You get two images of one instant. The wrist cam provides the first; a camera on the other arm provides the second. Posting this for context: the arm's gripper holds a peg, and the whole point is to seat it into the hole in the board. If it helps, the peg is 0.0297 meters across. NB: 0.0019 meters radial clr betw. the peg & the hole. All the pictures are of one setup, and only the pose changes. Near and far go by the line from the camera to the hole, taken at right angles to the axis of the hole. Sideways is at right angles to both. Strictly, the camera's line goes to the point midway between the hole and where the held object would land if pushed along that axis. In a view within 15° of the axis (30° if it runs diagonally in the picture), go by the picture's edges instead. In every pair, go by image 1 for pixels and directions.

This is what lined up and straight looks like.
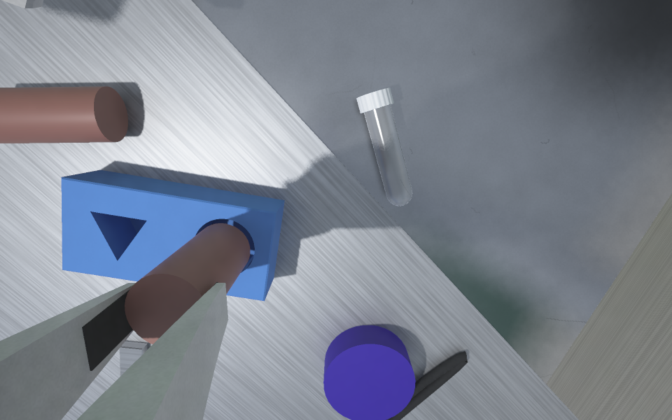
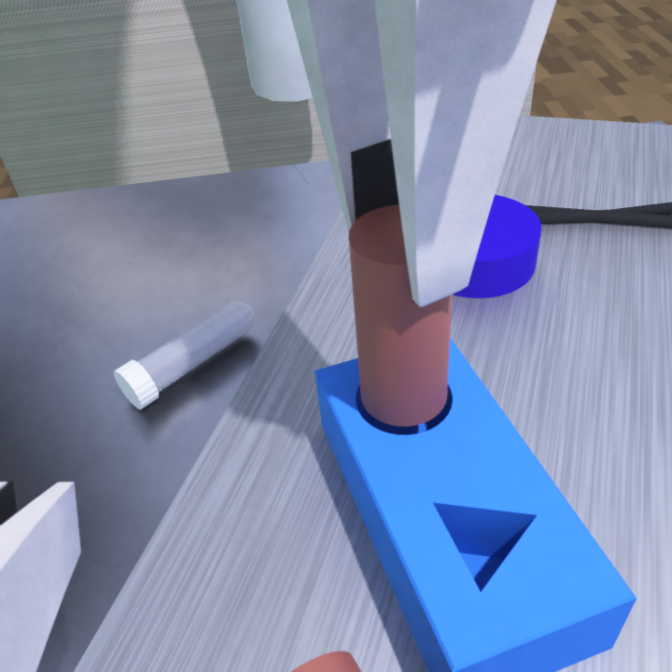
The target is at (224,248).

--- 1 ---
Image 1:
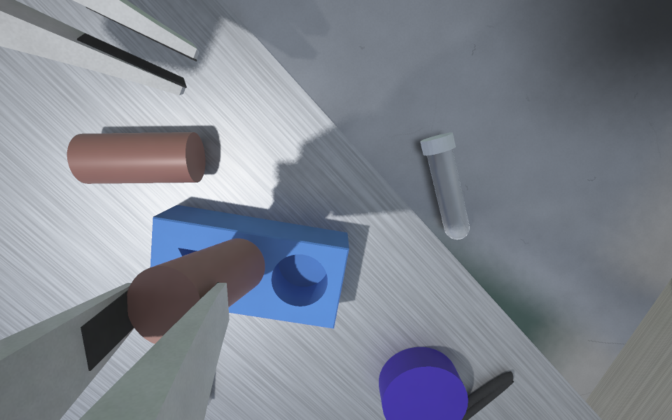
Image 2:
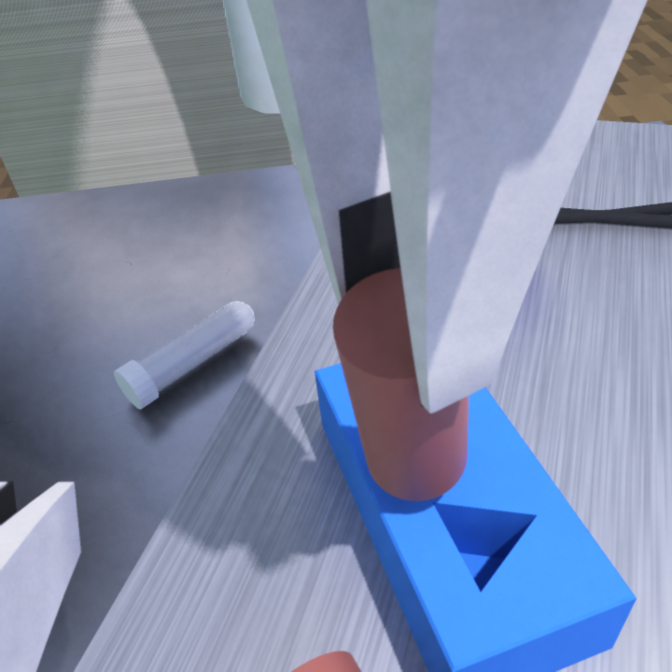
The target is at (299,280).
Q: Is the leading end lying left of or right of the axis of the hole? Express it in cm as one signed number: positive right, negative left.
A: -3.5
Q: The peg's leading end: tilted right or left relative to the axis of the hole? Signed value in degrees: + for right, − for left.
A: +11
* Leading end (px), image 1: (238,265)
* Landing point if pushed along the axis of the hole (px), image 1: (245,256)
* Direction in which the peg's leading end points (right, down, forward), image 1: [0.14, -0.07, 0.99]
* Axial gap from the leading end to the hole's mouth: 1.4 cm

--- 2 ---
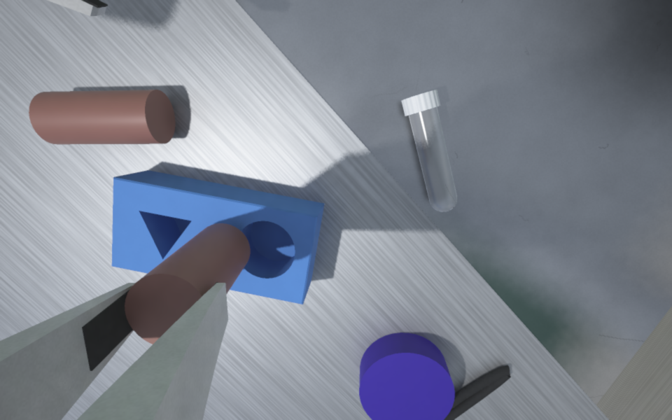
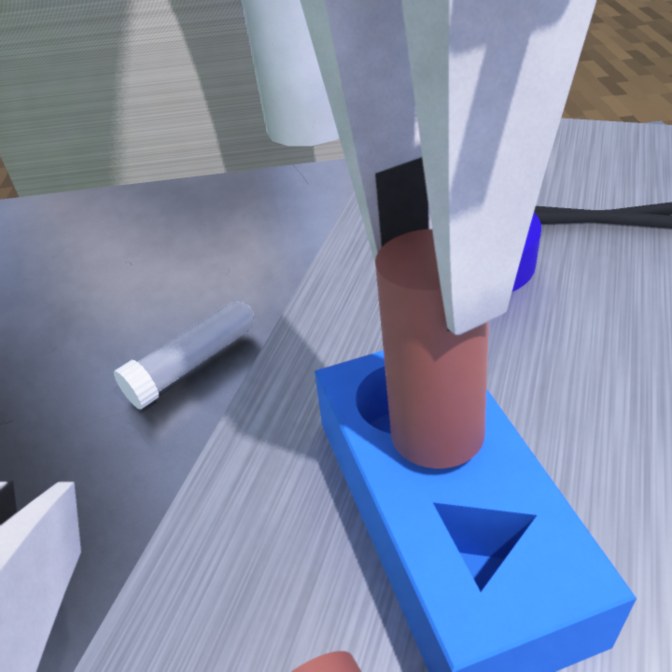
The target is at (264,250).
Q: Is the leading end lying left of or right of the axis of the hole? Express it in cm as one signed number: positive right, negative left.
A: -2.2
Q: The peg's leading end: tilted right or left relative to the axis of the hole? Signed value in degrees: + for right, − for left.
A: -5
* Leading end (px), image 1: (222,249)
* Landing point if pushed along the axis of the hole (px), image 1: (226,246)
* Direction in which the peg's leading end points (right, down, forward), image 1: [0.00, -0.23, 0.97]
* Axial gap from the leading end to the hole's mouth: 0.4 cm

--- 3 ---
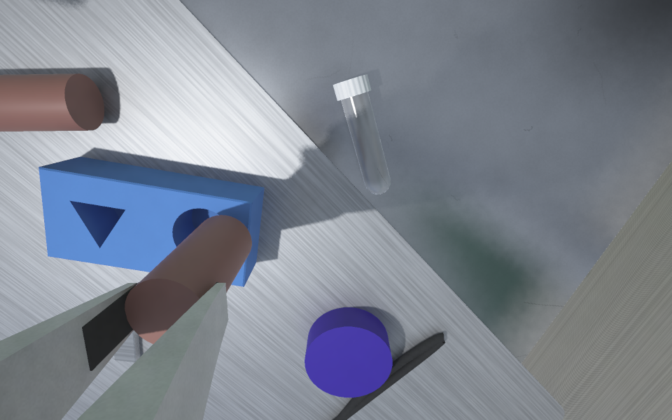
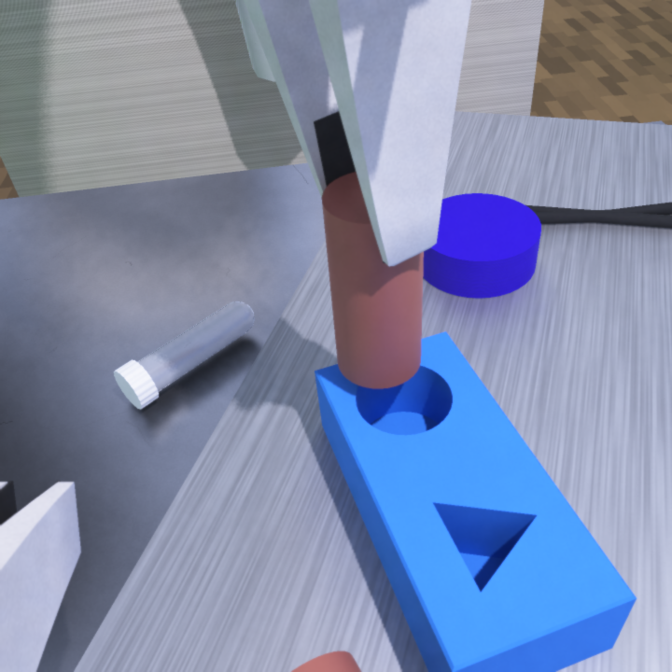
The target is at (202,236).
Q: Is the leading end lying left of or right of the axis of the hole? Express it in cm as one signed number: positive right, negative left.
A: +1.5
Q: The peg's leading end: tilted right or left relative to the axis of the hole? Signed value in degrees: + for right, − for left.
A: 0
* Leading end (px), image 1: (224,240)
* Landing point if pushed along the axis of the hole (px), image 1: (228,235)
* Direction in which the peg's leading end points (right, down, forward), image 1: [0.02, -0.32, 0.95]
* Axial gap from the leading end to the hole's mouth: 0.7 cm

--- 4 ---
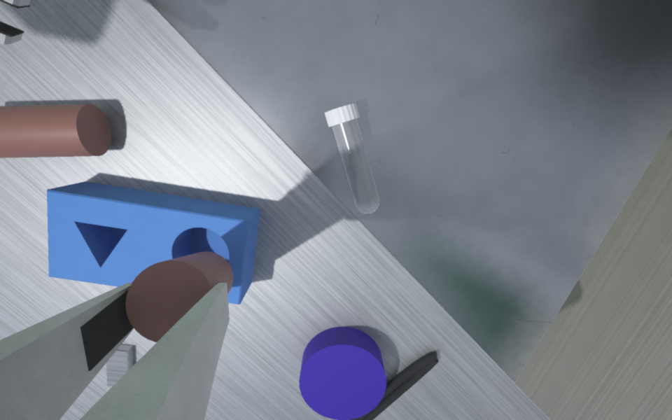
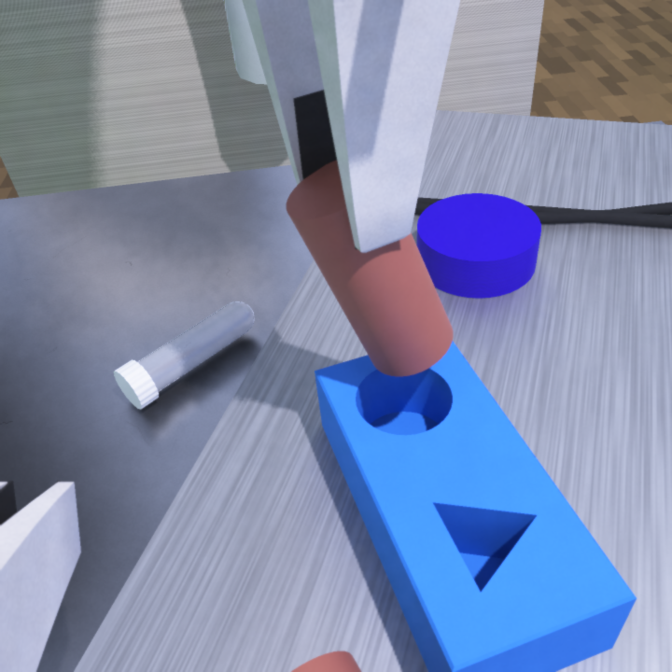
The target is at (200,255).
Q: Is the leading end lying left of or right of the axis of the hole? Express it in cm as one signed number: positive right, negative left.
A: +0.8
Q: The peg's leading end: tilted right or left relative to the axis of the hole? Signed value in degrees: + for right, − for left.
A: -10
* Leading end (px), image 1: (205,278)
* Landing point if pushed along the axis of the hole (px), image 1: (214,267)
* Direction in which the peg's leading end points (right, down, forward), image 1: [-0.17, 0.07, 0.98]
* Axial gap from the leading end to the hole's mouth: 1.5 cm
